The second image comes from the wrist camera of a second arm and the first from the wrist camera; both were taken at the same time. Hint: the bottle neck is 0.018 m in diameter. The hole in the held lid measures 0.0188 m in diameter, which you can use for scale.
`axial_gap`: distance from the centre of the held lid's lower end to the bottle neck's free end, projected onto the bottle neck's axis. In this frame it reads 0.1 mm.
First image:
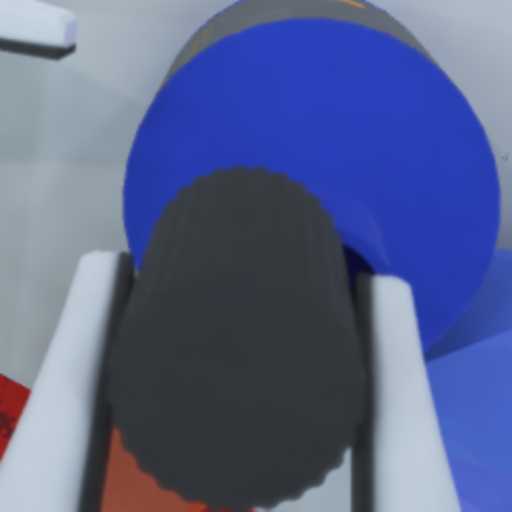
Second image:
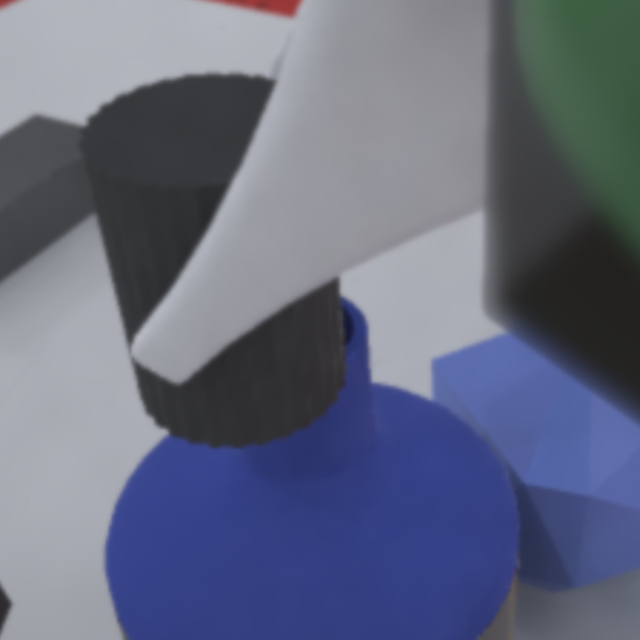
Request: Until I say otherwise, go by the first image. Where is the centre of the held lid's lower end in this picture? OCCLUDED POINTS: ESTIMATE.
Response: [245, 259]

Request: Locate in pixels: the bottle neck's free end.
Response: [319, 298]

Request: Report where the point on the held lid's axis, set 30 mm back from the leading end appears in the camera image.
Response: [235, 383]

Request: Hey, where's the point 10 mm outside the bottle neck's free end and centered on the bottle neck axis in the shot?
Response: [322, 335]

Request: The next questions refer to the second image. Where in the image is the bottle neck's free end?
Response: [292, 329]

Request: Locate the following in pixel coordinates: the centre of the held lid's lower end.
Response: [244, 377]

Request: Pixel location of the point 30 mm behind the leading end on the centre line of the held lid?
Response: [206, 139]

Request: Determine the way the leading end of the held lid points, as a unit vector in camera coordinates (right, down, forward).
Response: [0.00, 0.77, 0.63]

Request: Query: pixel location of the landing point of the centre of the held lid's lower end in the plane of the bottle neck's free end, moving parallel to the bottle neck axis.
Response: [244, 378]

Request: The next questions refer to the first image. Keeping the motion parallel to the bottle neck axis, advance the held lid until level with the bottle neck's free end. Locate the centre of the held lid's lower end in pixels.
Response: [245, 259]

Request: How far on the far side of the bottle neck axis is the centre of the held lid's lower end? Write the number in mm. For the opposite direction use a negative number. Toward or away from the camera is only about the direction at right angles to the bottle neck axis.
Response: -5

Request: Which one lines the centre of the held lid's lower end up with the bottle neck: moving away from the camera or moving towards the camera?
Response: Away
